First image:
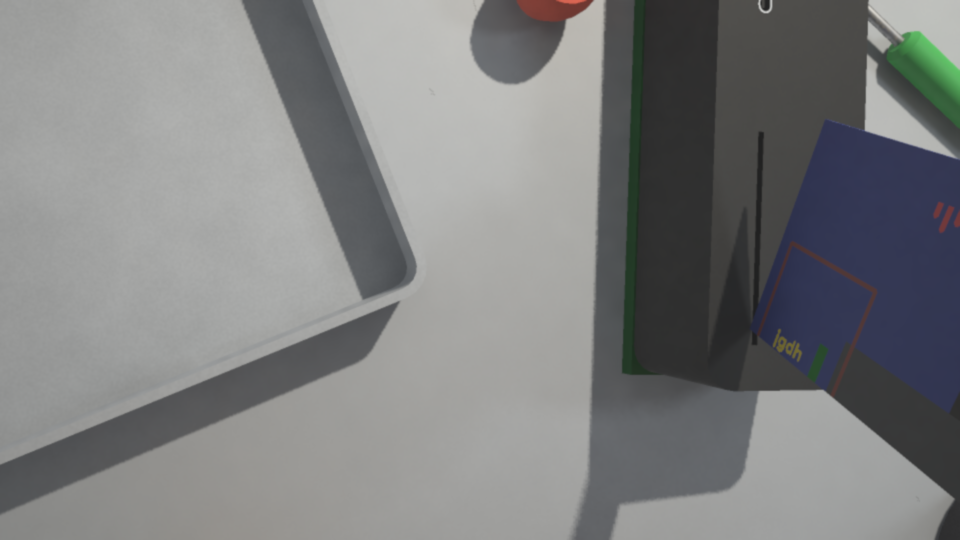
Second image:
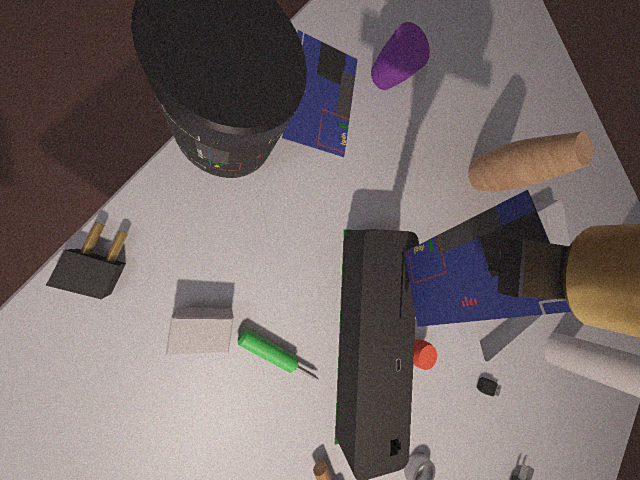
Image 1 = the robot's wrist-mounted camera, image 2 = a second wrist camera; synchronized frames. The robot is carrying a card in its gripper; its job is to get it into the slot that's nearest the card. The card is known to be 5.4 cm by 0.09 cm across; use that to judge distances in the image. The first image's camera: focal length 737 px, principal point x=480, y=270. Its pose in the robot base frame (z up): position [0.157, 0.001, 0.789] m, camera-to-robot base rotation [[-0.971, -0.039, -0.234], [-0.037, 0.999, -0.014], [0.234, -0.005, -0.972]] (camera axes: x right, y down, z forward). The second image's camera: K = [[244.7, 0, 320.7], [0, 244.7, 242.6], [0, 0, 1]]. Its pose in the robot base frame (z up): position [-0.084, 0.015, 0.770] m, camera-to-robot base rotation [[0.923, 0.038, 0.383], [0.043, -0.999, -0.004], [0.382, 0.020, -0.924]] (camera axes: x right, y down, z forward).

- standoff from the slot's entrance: 10.5 mm
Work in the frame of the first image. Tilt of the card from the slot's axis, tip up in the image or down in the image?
up
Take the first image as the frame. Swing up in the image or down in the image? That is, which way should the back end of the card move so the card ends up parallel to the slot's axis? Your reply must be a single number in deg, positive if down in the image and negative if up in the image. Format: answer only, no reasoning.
-22
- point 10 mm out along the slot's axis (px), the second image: x=410, y=284
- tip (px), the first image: x=786, y=229
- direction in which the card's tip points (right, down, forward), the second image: [-0.36, 0.36, 0.86]
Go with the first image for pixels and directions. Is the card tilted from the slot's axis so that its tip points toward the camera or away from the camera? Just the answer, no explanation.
away
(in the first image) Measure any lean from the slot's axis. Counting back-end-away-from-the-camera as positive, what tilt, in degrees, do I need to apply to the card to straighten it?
7 degrees
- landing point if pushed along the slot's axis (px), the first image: x=757, y=231
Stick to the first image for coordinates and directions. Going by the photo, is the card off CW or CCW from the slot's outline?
It's off 3° CW.
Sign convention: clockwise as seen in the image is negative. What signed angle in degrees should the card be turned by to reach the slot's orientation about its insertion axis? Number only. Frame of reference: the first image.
3
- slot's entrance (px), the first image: x=757, y=238
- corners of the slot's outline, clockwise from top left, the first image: x=758, y=133, x=763, y=134, x=757, y=342, x=751, y=342
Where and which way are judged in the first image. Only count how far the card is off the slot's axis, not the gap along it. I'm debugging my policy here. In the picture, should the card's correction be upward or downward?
Downward
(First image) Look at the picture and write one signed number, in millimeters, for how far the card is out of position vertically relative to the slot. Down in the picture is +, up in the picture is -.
-1.7 mm
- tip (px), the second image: x=410, y=287
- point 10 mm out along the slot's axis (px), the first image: x=785, y=236
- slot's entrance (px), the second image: x=401, y=282
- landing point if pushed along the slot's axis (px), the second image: x=401, y=284
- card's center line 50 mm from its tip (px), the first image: x=948, y=319
